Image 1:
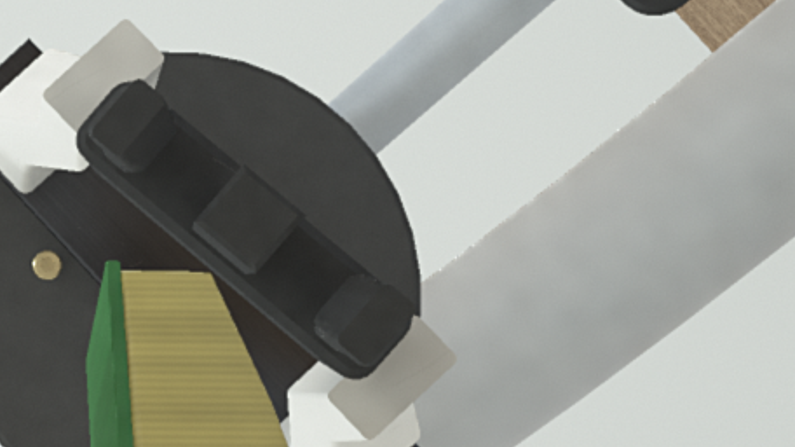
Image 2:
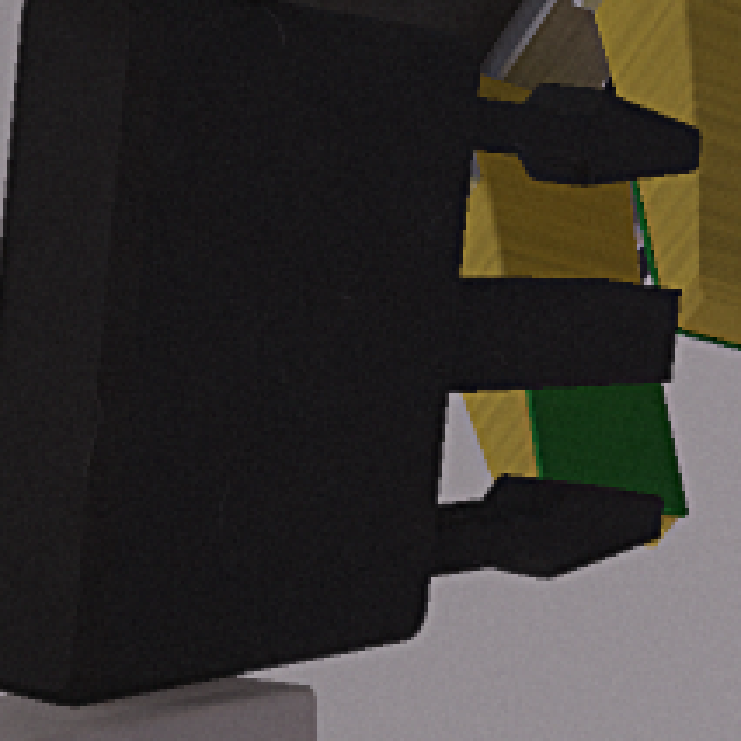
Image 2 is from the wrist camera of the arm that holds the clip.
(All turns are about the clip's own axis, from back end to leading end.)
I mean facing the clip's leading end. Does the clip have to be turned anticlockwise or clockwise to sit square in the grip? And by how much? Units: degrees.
6 degrees clockwise
